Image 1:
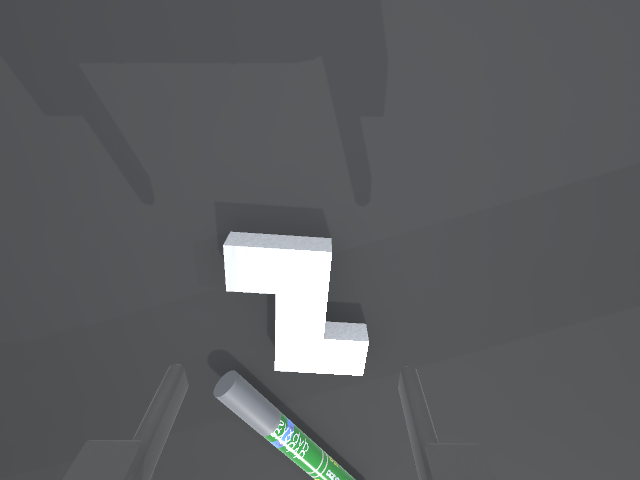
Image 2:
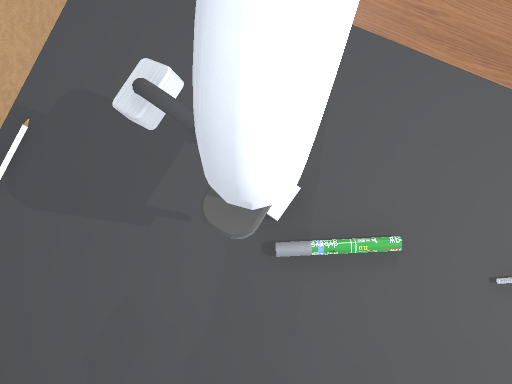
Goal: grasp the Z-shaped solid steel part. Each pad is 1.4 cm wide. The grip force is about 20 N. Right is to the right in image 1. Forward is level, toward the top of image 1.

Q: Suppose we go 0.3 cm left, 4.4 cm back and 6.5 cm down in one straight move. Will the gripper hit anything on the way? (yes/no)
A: yes
